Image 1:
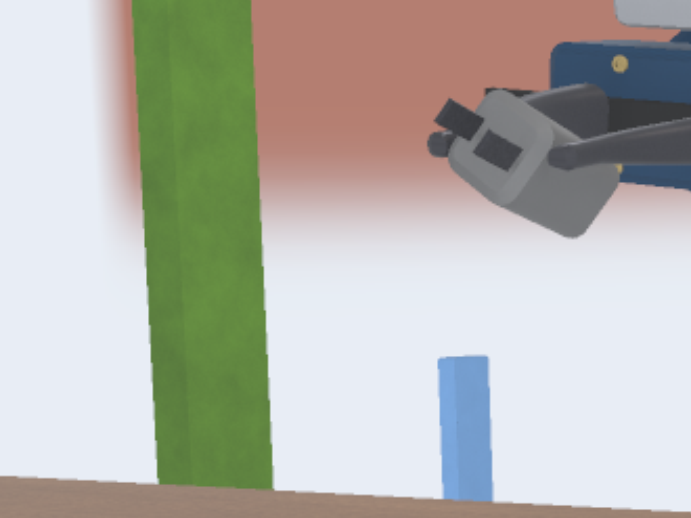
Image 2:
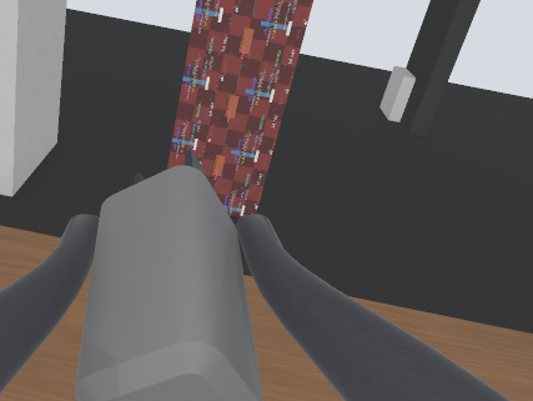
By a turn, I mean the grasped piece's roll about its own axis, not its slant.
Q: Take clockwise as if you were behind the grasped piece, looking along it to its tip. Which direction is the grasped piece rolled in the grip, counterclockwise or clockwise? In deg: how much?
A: counterclockwise, 28 deg
